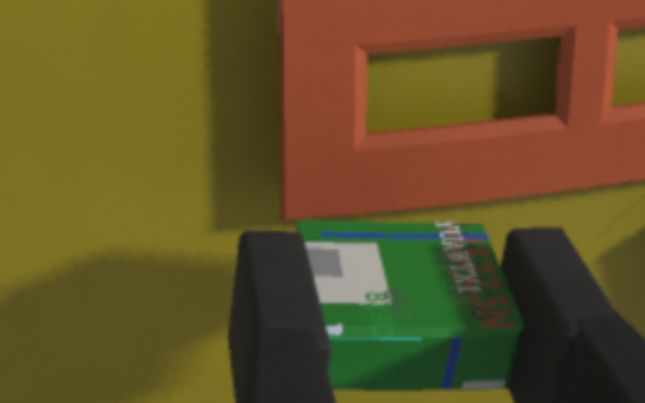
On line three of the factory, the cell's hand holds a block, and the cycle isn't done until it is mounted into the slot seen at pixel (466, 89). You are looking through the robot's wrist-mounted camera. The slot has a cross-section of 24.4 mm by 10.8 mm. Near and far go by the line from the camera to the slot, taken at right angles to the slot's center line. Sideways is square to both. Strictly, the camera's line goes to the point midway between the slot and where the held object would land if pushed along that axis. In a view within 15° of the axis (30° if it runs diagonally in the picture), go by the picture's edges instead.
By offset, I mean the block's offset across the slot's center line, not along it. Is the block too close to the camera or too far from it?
Too far

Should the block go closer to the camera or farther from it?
Closer

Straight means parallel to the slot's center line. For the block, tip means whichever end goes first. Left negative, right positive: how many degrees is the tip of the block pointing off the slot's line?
3°

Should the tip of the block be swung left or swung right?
It should be swung left.

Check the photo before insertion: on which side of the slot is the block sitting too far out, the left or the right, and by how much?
The left, 17 mm

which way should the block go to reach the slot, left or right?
right

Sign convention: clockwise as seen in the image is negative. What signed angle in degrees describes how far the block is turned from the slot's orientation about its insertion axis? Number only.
-6
